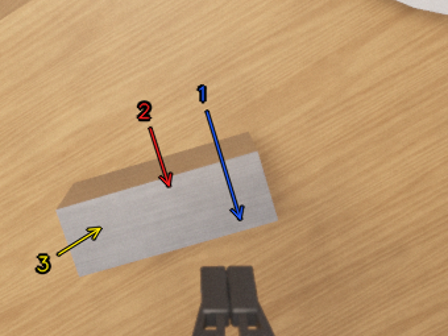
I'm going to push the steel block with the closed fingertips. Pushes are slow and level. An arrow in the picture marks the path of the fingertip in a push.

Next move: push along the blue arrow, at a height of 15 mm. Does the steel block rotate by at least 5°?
Yes.
